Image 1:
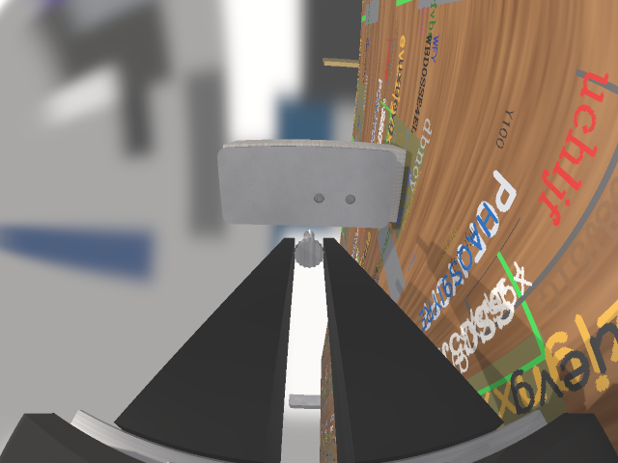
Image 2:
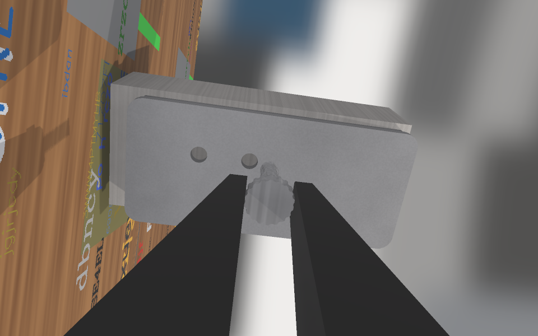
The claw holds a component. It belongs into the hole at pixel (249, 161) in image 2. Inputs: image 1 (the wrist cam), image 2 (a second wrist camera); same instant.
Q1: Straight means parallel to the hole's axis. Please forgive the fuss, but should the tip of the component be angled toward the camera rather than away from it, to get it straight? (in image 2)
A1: No

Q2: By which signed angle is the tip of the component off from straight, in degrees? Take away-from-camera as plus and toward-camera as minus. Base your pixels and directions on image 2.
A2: -2°

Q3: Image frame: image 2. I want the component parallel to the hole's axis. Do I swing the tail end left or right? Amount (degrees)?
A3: Right, 2°

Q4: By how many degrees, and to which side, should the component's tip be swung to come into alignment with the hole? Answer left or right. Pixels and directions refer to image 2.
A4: 2 degrees, left

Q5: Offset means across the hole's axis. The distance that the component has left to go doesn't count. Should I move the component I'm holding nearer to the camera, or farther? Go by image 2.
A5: I should move it farther.

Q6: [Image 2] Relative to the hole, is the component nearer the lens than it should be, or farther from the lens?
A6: Nearer
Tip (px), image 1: (309, 234)
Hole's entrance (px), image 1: (319, 198)
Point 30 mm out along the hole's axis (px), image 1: (319, 214)
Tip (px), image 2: (269, 169)
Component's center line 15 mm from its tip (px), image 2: (269, 188)
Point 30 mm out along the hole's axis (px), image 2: (248, 190)
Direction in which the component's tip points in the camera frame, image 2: [0.00, -0.39, 0.92]
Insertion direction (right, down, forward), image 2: [-0.03, -0.36, 0.93]
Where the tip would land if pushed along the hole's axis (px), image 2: (266, 139)
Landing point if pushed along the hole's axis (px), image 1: (310, 212)

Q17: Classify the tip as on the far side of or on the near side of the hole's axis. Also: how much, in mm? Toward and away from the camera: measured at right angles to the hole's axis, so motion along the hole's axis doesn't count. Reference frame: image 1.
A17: Far side, 10.4 mm

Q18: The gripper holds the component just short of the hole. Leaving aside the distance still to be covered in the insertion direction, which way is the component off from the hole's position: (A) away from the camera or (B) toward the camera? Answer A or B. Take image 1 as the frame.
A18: A
